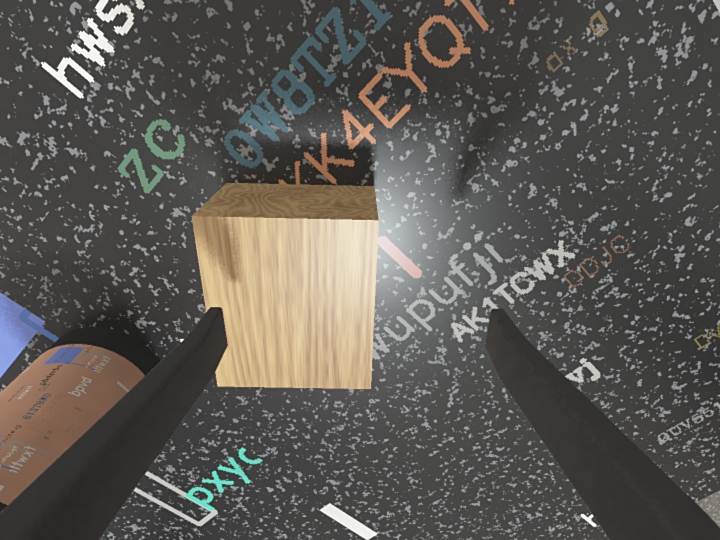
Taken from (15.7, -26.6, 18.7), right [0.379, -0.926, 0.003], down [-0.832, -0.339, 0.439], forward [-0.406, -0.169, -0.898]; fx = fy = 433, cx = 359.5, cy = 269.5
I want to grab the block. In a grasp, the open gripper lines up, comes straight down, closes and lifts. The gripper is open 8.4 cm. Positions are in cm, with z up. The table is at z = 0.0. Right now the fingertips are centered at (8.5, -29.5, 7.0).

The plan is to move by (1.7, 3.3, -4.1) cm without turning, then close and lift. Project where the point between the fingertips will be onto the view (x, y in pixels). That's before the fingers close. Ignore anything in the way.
(293, 205)

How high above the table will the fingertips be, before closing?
3.0 cm

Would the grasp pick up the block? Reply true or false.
true
